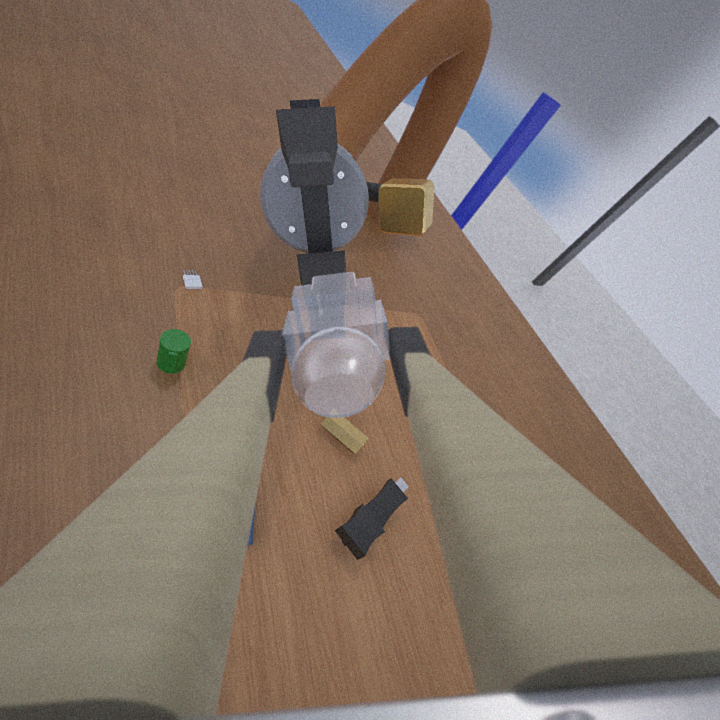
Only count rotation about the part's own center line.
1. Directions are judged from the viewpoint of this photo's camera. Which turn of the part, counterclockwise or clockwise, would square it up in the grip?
Clockwise
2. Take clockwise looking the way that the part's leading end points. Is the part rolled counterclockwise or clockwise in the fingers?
Counterclockwise
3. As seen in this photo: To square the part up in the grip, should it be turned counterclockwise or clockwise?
Clockwise
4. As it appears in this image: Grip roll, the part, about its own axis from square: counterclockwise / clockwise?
Counterclockwise
